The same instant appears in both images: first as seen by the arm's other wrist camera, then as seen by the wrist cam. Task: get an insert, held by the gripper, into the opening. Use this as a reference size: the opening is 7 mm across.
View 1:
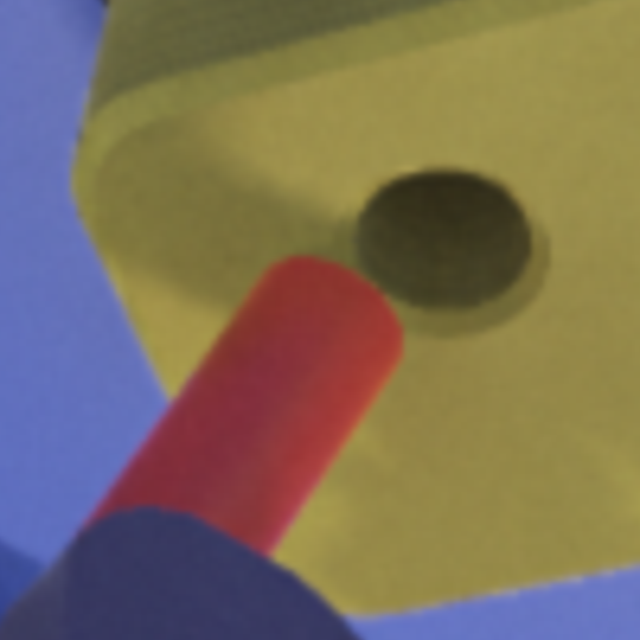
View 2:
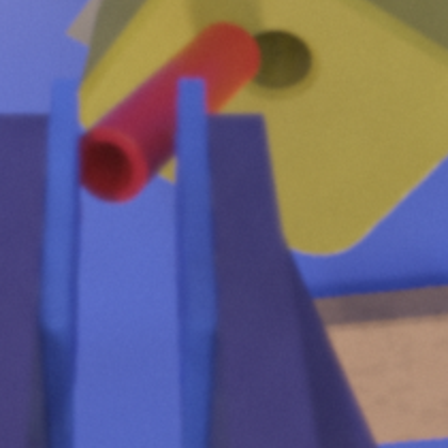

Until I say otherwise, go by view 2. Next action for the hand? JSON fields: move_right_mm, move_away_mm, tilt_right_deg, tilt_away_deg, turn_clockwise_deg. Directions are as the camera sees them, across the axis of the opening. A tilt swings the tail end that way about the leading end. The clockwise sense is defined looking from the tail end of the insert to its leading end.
{"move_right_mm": 4.7, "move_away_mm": 1.7, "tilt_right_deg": 17, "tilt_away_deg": 13, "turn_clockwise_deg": 0}
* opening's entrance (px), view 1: [441, 253]
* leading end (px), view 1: [329, 320]
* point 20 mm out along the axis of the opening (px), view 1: [409, 601]
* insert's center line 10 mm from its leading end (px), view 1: [215, 486]
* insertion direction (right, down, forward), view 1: [0.14, -0.69, 0.71]
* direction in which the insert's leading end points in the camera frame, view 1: [0.48, -0.69, 0.55]
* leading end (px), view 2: [226, 54]
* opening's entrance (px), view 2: [275, 64]
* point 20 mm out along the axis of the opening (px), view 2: [267, 200]
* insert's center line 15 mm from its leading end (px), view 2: [166, 111]
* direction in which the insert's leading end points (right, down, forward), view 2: [0.40, -0.35, 0.85]
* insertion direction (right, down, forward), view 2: [0.12, -0.60, 0.79]
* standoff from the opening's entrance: 1.4 mm
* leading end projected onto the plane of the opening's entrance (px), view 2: [227, 46]
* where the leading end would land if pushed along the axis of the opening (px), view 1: [332, 299]

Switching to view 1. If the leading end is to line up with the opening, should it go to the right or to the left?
right

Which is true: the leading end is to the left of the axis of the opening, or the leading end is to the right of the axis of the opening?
left
